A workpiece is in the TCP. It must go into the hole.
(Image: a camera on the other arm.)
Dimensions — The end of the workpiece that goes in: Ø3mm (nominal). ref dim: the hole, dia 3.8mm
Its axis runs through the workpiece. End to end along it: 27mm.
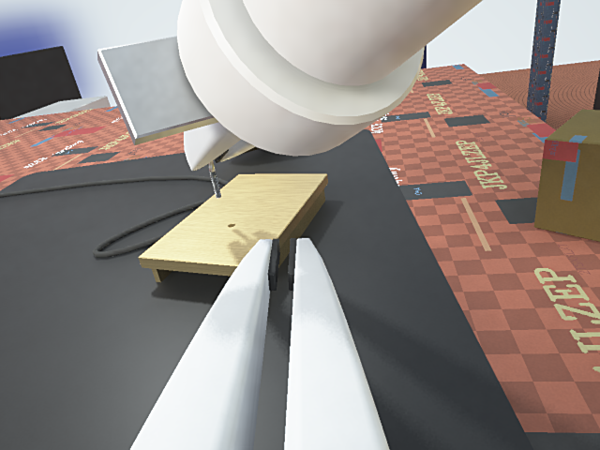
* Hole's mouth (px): (231, 225)
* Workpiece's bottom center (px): (218, 197)
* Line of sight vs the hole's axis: 65°
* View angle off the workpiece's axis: 69°
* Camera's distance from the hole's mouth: 22.8 cm
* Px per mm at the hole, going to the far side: 0.8
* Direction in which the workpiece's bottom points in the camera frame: [0.14, 0.88, 0.46]
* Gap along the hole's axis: 15 mm
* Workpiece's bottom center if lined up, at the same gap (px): (225, 198)
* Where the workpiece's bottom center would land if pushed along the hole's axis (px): (225, 223)
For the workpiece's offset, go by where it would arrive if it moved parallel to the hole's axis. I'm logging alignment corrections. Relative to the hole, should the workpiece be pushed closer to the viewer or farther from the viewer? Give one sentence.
It should be pushed closer to the viewer.
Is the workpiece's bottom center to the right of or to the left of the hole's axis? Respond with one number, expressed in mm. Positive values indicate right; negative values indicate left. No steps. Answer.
-3
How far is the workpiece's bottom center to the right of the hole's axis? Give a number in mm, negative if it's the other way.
-3
